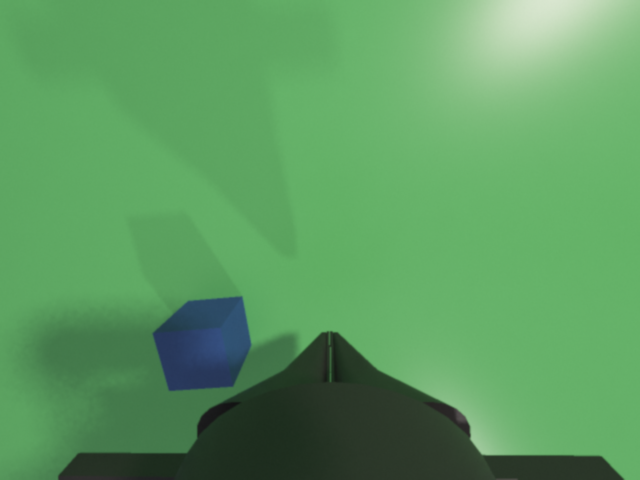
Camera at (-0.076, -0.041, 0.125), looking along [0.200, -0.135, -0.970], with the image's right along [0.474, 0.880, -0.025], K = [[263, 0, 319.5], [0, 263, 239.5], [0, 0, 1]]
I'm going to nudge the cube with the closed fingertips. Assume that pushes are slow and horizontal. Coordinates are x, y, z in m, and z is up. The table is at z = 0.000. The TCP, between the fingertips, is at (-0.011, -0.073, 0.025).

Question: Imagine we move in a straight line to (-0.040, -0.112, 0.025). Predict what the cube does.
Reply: It slides, and turns counterclockwise by about 15° (seen from above).

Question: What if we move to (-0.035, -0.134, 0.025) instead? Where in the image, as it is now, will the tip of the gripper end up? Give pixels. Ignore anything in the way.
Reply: (185, 357)

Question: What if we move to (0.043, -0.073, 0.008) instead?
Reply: (376, 402)
